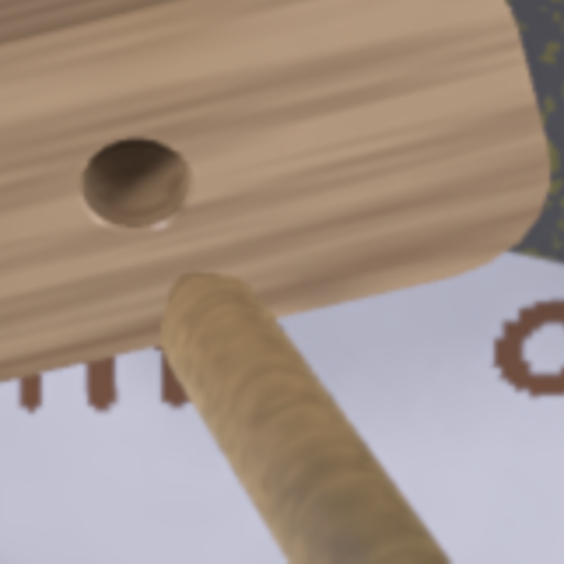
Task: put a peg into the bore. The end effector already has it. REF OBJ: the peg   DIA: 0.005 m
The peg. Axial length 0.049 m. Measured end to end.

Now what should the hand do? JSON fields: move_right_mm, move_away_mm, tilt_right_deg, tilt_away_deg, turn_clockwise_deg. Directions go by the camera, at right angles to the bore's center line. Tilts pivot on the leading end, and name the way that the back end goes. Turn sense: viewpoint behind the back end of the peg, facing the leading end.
{"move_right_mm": -1.8, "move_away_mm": -0.2, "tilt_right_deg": -14, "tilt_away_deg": 14, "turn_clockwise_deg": 0}
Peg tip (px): [192, 296]
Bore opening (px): [135, 186]
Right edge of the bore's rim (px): [189, 179]
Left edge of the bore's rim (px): [82, 193]
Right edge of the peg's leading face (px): [215, 289]
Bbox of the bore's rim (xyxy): [82, 142, 189, 230]
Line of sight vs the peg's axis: 33 degrees
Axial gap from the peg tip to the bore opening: 7.2 mm
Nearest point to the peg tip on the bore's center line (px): [152, 297]
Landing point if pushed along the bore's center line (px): [173, 185]
